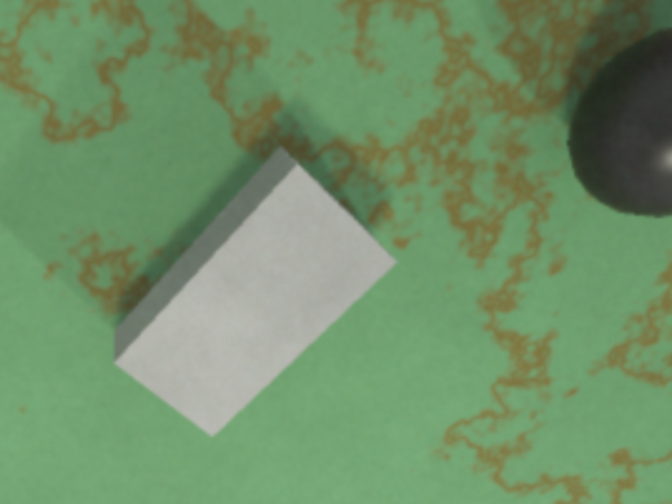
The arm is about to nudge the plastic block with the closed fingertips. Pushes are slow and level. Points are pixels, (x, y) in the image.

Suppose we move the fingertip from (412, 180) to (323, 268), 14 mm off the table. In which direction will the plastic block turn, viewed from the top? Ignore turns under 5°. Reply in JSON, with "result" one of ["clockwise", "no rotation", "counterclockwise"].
{"result": "clockwise"}
